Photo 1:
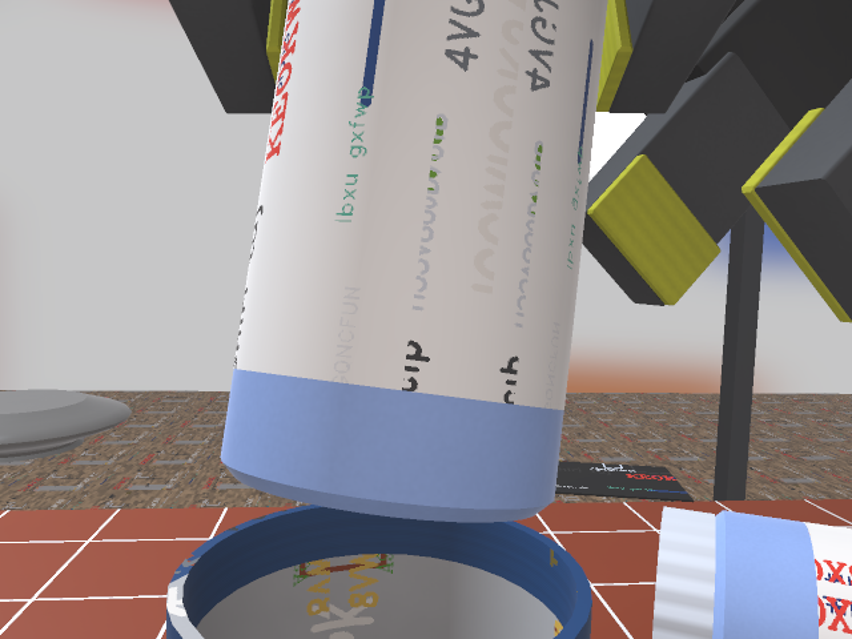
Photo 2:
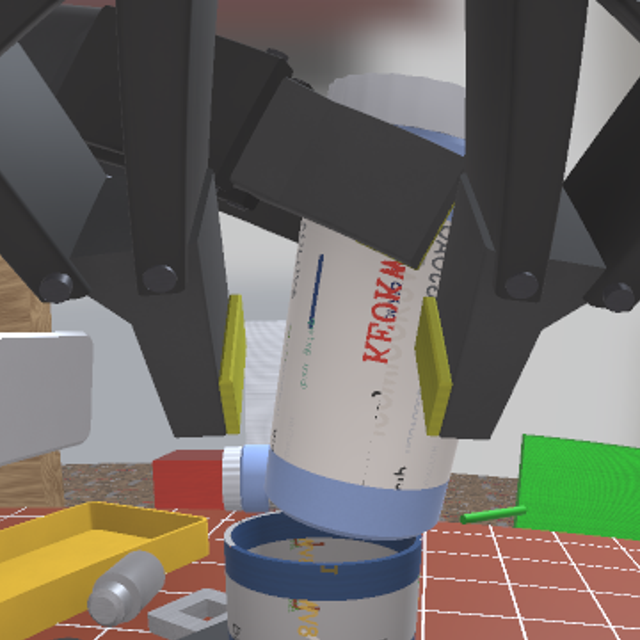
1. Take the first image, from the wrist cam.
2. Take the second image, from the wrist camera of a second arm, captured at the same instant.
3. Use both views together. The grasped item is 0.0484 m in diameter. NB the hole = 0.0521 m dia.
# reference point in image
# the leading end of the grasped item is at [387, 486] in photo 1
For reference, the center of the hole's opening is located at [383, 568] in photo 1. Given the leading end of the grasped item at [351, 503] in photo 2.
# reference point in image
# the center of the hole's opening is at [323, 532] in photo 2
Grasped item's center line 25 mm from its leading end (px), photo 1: [408, 320]
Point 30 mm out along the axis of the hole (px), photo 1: [387, 352]
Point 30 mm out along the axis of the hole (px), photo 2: [324, 426]
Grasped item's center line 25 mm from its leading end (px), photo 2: [367, 416]
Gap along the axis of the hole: 8.9 mm
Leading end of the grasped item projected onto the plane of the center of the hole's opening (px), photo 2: [350, 535]
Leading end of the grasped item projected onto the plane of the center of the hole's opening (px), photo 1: [386, 545]

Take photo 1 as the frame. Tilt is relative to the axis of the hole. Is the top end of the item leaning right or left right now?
Right

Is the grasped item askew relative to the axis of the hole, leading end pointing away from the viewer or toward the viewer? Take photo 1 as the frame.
Toward

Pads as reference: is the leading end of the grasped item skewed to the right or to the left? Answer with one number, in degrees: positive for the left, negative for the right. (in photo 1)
7

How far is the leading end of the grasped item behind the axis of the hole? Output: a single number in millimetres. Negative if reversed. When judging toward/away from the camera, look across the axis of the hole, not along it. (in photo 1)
7.8

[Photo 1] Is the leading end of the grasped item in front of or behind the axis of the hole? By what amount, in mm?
7.8 mm behind

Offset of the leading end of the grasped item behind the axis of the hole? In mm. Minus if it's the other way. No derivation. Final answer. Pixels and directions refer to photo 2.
-1.8

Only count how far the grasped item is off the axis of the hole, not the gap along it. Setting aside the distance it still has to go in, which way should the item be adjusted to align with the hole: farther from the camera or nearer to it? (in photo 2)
Farther
